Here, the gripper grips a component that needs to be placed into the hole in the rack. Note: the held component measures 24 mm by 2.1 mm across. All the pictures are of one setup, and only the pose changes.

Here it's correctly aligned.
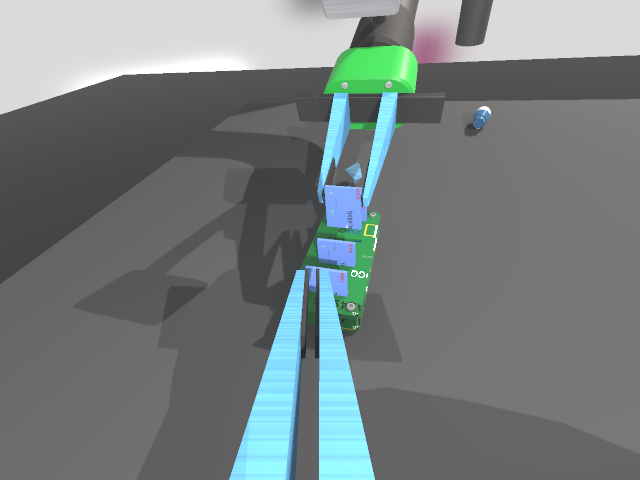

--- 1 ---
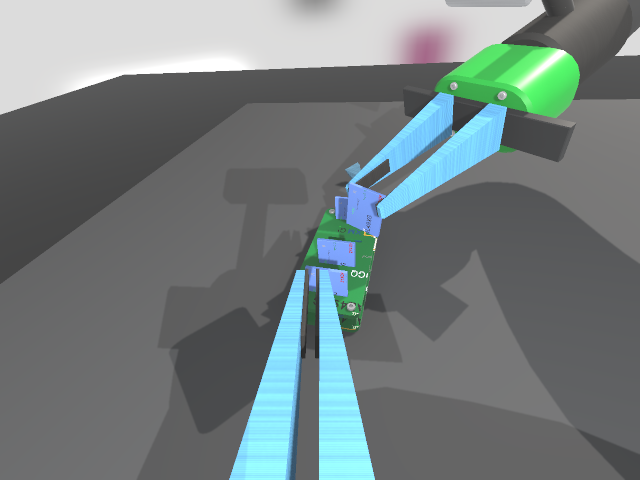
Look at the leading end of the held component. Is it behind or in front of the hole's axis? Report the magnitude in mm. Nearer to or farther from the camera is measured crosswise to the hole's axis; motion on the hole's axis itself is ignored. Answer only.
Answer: 7.4 mm in front

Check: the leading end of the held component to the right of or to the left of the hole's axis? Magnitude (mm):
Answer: 12.2 mm right

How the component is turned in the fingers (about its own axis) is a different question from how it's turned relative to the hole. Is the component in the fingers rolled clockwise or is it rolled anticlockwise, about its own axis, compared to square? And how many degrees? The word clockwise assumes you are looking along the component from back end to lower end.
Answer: 18 degrees anticlockwise

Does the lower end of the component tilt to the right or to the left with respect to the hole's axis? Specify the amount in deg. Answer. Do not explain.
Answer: 4 degrees left
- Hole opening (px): (344, 239)
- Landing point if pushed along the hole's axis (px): (362, 246)
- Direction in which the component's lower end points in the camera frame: [0.00, 0.72, 0.69]
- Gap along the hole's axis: 14.6 mm
